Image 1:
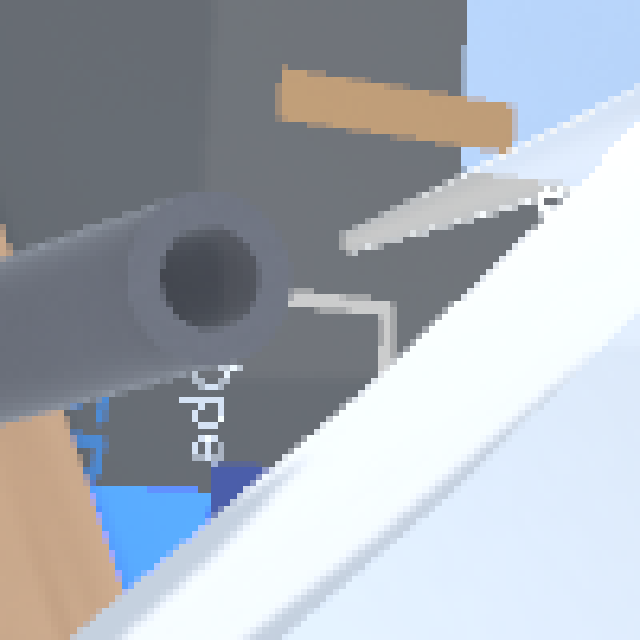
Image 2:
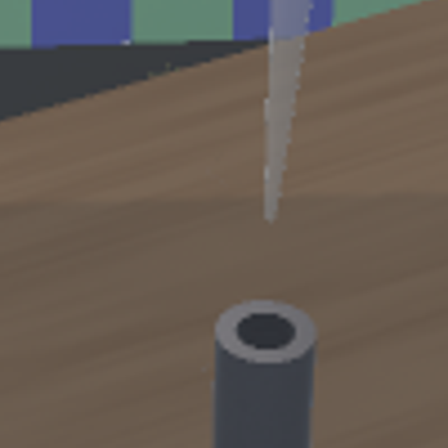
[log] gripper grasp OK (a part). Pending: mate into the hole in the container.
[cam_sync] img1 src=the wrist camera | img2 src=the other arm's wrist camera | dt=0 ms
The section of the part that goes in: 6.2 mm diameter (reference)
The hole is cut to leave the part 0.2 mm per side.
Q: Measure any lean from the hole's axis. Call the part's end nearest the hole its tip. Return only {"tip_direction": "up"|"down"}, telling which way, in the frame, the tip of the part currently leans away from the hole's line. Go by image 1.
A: {"tip_direction": "down"}
